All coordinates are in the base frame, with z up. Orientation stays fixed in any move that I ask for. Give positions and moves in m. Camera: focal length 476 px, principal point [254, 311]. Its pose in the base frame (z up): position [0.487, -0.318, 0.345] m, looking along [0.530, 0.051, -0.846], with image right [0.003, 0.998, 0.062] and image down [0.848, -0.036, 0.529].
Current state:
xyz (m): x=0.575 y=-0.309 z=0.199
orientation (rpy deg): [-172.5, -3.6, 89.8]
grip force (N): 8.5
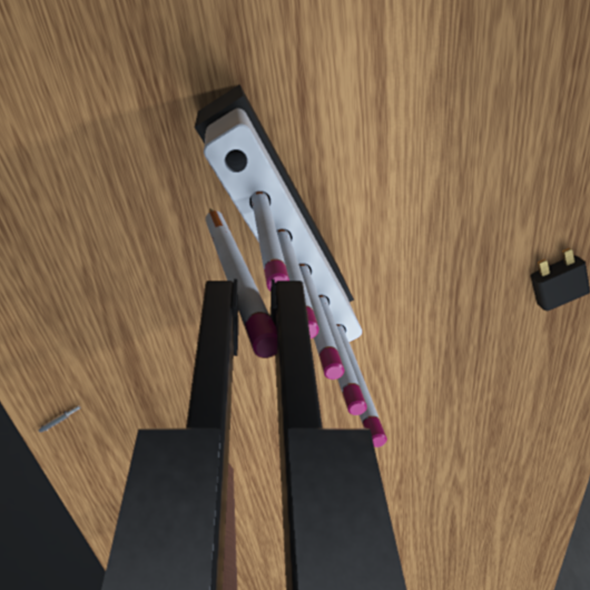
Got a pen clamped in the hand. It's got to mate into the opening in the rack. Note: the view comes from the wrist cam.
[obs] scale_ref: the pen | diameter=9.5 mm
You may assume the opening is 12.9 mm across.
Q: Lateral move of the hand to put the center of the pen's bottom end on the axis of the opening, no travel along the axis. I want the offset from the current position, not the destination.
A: x=-0.024 y=0.015 z=0.000

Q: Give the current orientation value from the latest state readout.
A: [-172.5, -3.6, 89.8]

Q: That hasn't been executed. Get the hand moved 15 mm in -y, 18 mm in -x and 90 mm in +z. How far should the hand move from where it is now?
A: x=-0.018 y=-0.015 z=0.090
